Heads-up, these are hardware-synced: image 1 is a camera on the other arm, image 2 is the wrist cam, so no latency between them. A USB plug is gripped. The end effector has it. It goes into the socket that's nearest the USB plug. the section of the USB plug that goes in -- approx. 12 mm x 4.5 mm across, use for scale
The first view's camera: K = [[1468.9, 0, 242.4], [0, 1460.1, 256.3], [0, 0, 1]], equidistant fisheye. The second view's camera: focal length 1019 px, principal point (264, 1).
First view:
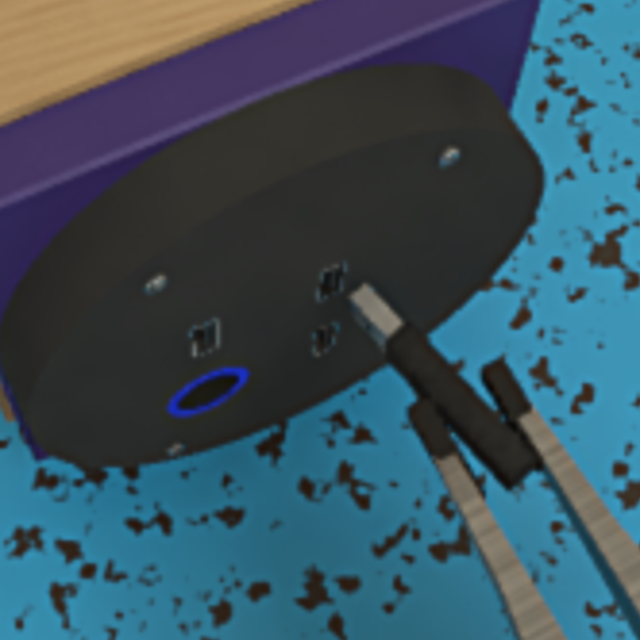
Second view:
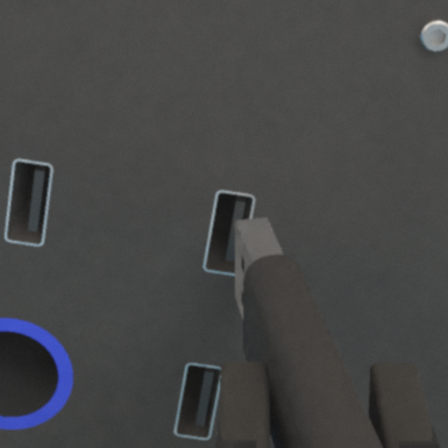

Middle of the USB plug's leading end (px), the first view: (359, 299)
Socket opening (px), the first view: (331, 282)
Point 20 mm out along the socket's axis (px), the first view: (377, 361)
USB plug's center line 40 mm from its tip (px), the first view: (490, 441)
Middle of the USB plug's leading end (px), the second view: (250, 256)
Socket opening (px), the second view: (228, 233)
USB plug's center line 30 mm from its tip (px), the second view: (307, 403)
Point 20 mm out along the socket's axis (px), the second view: (224, 314)
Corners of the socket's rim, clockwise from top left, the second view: (218, 191), (253, 196), (239, 274), (204, 269)
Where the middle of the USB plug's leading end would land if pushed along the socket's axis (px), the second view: (251, 234)
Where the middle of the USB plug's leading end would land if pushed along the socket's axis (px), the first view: (344, 275)
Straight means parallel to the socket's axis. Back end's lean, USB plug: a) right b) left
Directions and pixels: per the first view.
a
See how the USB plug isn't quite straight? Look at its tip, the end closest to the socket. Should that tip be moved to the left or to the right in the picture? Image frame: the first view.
Right
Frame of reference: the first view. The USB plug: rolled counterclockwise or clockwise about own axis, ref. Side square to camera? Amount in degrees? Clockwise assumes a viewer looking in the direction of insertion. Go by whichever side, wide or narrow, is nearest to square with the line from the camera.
Can't tell exactly from this view: somewhere between 34° clockwise and 3° clockwise. I'd look again from closer, or from another side.
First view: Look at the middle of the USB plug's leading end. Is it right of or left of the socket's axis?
Right
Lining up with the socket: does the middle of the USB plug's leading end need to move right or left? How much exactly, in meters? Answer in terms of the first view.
Left, 0.0031 m
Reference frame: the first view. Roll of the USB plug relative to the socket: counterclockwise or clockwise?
Counterclockwise
